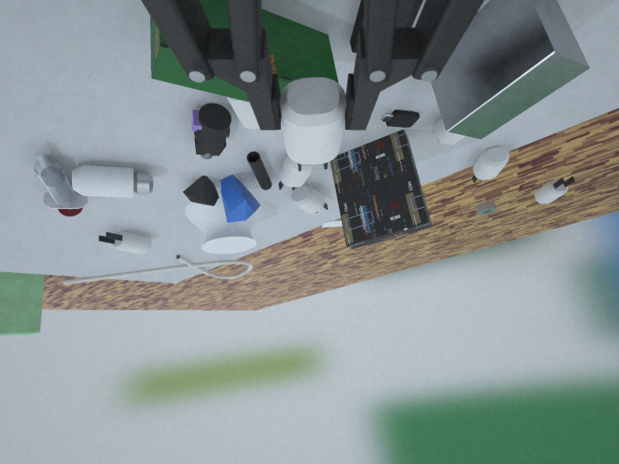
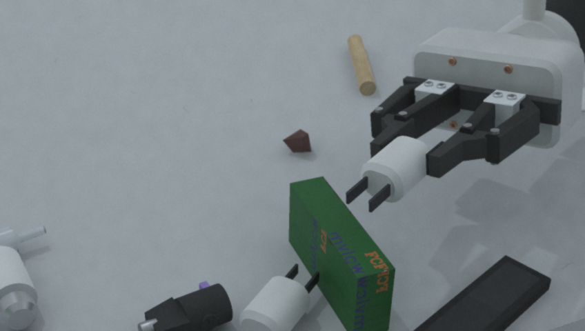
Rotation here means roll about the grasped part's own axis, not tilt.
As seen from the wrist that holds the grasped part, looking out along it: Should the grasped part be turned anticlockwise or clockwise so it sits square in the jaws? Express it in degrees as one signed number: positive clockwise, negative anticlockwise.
5

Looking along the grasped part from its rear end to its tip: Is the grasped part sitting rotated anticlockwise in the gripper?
Yes

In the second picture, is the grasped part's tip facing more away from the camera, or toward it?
Toward

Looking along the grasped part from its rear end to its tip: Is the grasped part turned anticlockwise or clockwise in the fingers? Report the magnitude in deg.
5 degrees anticlockwise
